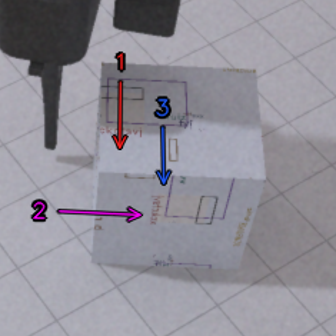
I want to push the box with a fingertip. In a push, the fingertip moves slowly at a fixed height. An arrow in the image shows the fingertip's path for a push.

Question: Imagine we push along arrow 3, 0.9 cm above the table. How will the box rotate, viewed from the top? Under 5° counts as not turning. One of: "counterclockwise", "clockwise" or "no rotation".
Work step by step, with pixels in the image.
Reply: The push goes from (162, 127) to (163, 183).
In the image, it goes mostly down.
The center of mass is at (171, 168). Projected to the push's height, it's at (164, 204).
The push's line passes through the center of mass.
Pushing down, through the center of mass, slides it with almost no turn.
Answer: no rotation
